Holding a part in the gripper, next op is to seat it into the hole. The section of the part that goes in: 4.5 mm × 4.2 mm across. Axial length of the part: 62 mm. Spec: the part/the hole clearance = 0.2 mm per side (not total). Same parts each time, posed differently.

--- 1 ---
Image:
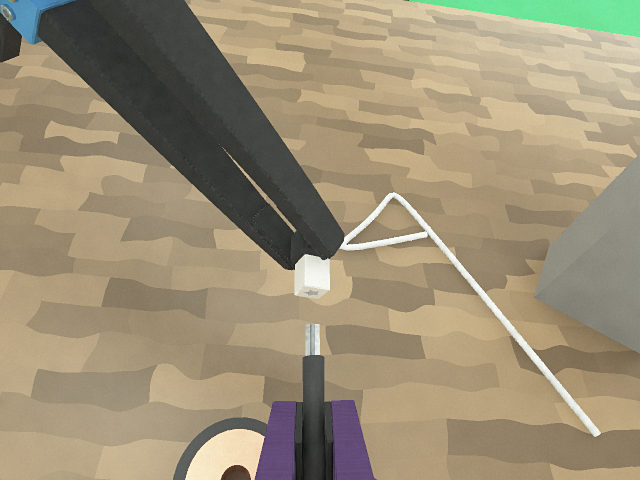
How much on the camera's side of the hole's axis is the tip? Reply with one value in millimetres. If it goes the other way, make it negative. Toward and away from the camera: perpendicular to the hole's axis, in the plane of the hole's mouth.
0
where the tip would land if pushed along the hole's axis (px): (312, 293)

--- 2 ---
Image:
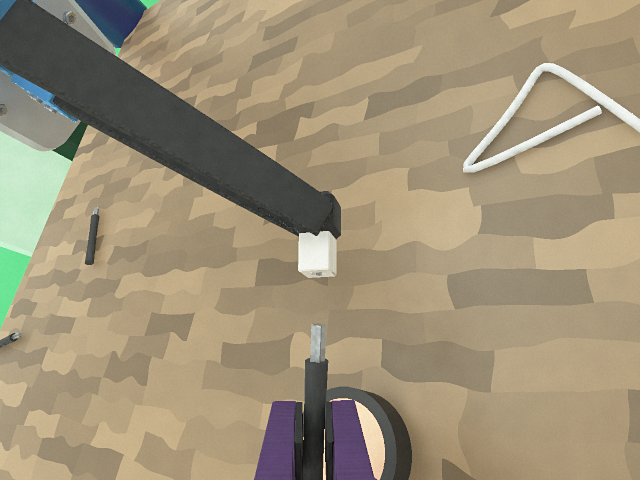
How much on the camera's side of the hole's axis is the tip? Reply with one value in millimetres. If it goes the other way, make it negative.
-2
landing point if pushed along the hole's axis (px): (318, 275)

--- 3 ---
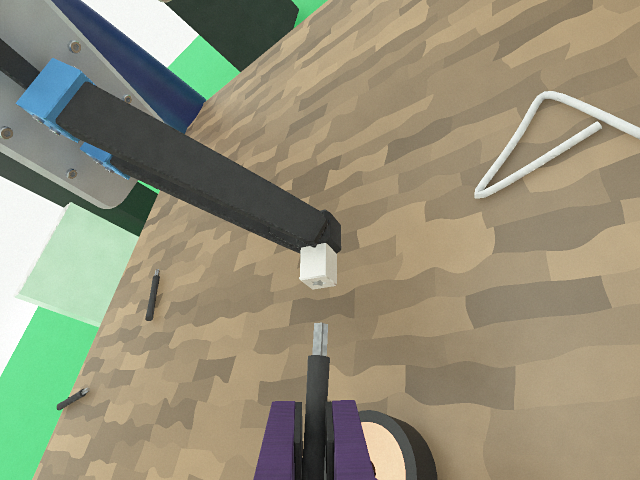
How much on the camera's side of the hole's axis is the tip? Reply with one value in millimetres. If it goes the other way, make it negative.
-5
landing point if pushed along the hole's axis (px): (321, 288)

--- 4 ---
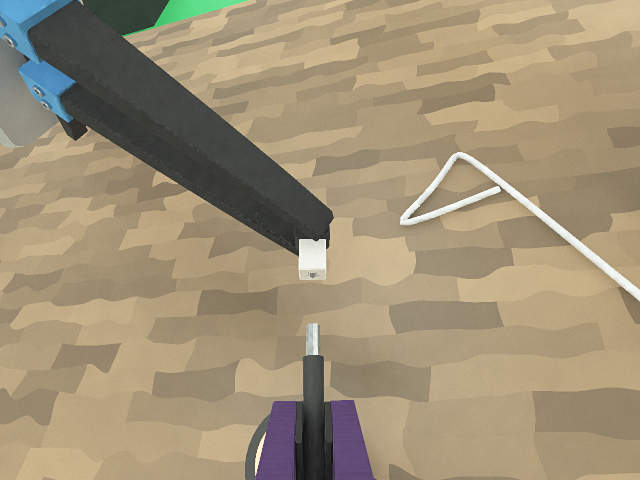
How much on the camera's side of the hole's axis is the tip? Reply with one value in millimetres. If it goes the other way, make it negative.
0
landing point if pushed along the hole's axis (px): (312, 275)

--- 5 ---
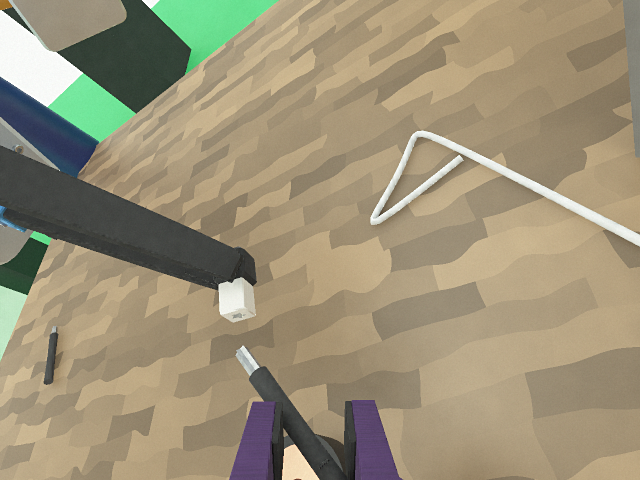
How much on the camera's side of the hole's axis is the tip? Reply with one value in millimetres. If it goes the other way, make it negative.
+1
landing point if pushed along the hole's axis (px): (238, 314)

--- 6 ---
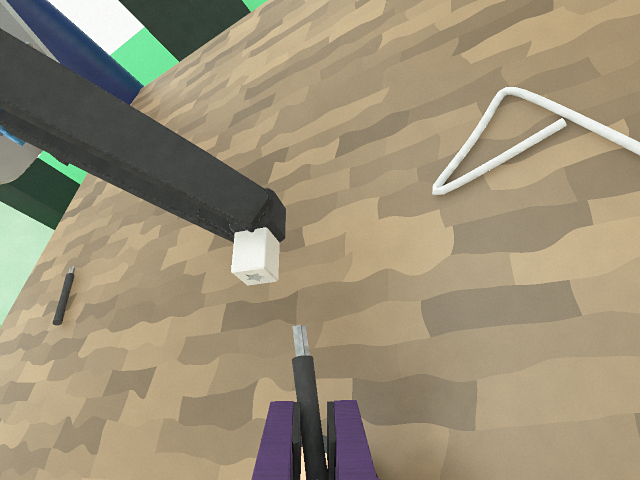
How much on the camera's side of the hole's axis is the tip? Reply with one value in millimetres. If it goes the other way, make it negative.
-32
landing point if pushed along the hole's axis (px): (298, 317)

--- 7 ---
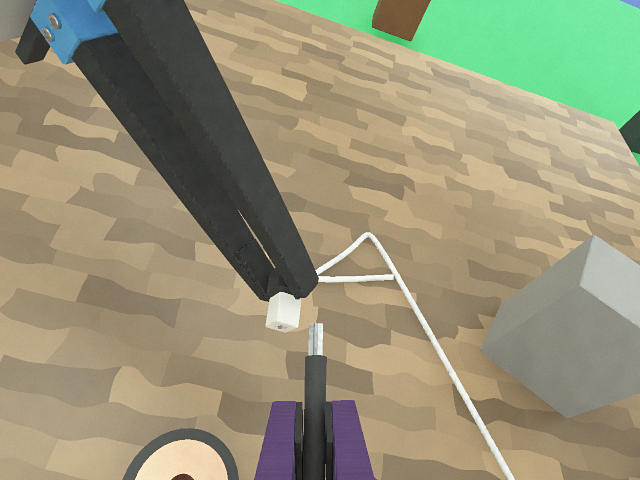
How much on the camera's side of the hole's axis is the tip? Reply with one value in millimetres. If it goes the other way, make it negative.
+21
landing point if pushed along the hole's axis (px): (317, 310)

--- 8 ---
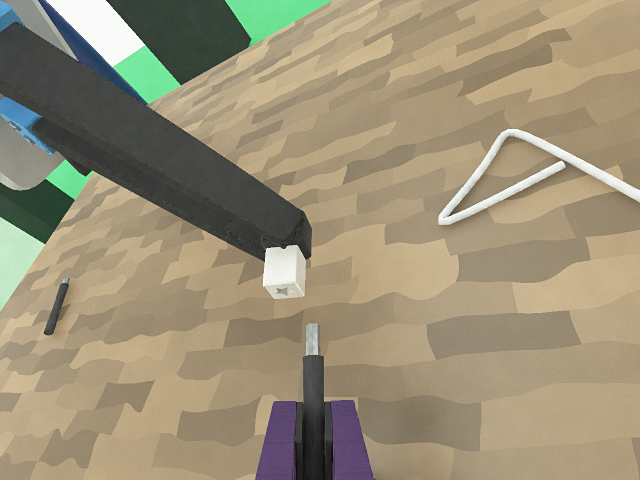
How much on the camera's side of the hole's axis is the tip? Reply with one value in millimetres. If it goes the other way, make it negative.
-24
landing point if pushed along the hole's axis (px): (313, 324)
